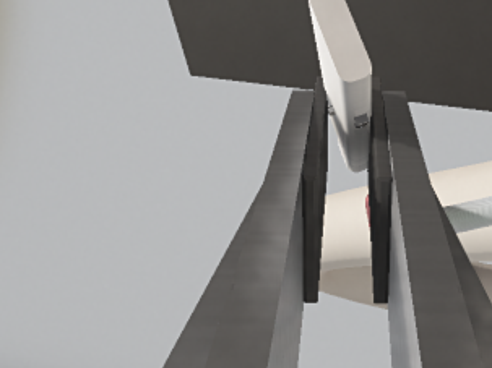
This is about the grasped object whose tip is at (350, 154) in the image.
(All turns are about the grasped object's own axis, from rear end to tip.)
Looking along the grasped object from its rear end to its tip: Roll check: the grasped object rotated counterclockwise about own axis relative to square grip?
Yes
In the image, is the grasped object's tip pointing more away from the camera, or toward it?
Away
